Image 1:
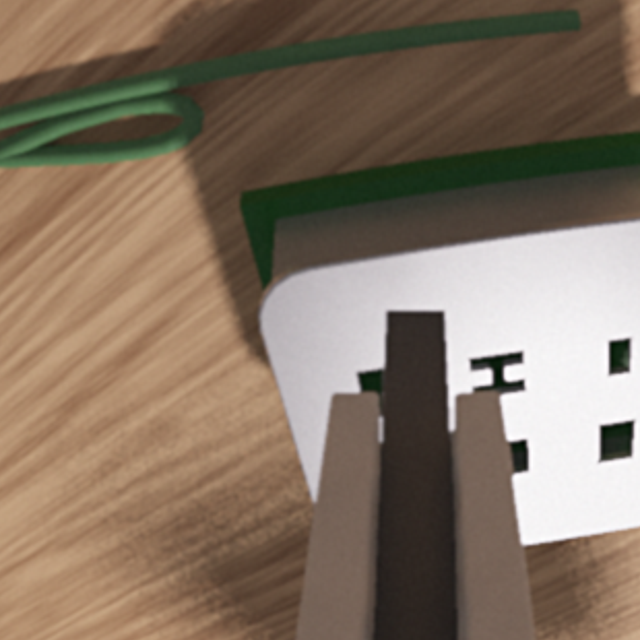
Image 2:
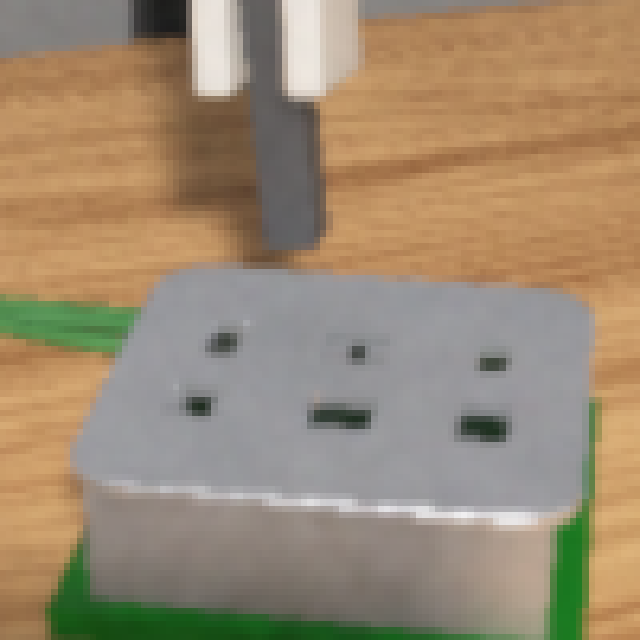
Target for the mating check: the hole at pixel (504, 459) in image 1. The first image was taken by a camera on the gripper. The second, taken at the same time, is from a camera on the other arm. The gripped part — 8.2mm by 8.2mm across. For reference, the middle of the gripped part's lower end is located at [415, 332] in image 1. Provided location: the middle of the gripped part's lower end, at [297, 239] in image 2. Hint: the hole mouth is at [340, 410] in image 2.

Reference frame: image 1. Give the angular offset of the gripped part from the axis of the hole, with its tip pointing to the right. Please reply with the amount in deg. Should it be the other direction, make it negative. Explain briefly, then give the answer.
Tip at [415, 332]
30 mm back along its center line: [416, 495]
If it were straight, that would be at [440, 490]
The difference has a component of 24.6 px to the left
At about 8.76 px/mm, that's 24.6 / 8.76 = 2.8 mm
Its rear end leans asin(2.8 / 30) = 5° that way, so its tip points to the right
=> 5
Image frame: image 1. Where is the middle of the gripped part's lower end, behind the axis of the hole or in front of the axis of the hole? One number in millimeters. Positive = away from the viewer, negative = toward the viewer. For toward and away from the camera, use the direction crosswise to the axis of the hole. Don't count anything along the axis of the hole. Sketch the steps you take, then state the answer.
Image 1: tip at [415, 332], hole at [504, 459]
Image 2: tip at [297, 239], hole at [340, 410]
Let g be the gap along the axis, d the offset away from image 1's camera, and s the offset to the right in image 1
s ≈ -9.5 mm
In image 1 it looks -19.8 mm out along the axis: 0.72 g + 0.69 d + 0.03 s = -19.8
In image 2 it looks 26.2 mm out along the axis: 0.87 g - 0.49 d - 0.03 s = 26.2
Solving: g = 8.7 mm, d = -37.4 mm
=> -37.4
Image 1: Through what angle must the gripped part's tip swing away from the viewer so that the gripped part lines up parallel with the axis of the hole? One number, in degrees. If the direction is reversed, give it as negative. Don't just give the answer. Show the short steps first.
If it were straight, the gripped part would be seen about 37° from end-on
It's seen about 38° from end-on
Its rear end leans 38 - 37 = 1° away from the viewer, so its tip points toward the viewer
=> 1
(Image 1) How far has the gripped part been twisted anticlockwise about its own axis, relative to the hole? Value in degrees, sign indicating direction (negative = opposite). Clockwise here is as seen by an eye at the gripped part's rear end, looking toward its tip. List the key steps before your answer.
Across its tip, its midline runs from [386, 332] to [445, 331]
Matched to the hole, that would run from [386, 335] to [445, 329]
So it's rolled about 7° clockwise
=> -7
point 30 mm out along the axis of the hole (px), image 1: [535, 599]
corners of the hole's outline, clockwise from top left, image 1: [477, 444], [529, 436], [531, 473], [481, 480]
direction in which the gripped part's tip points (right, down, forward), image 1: [0.05, -0.72, 0.70]
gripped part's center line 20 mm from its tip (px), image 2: [285, 118]
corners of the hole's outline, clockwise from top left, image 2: [313, 392], [376, 397], [368, 429], [303, 424]
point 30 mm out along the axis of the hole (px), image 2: [343, 212]
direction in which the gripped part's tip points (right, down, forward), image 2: [0.10, 0.90, 0.42]
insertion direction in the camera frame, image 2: [0.01, 0.91, 0.42]
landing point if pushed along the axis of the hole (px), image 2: [297, 290]
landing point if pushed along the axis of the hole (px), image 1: [410, 296]
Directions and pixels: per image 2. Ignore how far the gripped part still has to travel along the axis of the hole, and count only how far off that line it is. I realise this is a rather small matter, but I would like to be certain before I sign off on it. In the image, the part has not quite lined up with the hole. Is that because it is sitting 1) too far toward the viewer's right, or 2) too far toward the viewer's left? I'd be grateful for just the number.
2
